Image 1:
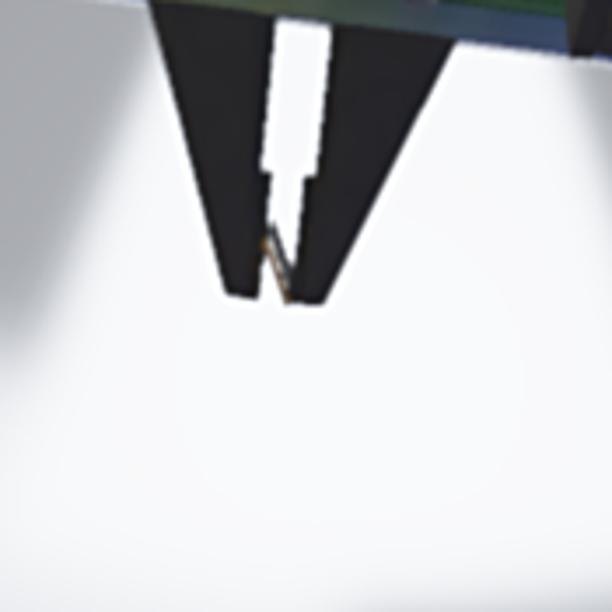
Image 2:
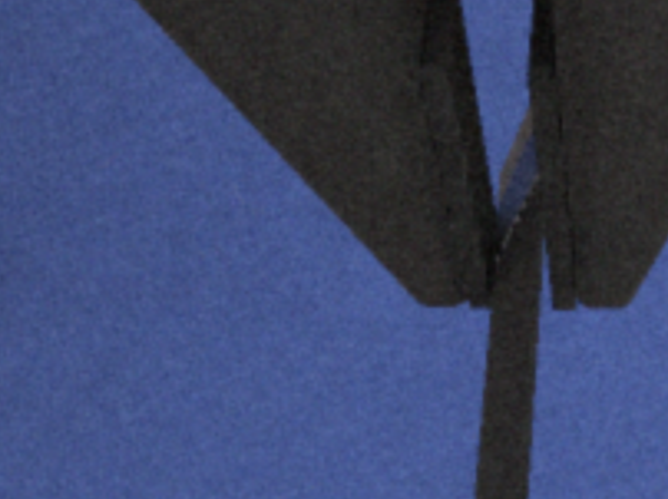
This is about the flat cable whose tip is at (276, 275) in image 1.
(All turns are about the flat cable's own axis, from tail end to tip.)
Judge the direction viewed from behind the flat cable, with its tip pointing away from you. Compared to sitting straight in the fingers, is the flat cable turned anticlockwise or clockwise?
Clockwise

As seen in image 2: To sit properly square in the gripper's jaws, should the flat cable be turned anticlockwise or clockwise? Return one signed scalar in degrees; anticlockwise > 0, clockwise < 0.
24.7

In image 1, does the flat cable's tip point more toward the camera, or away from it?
Toward

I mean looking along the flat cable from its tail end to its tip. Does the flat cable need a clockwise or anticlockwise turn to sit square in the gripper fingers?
Anticlockwise

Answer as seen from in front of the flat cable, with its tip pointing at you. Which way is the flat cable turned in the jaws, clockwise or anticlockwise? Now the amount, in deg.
Anticlockwise, 24.7°
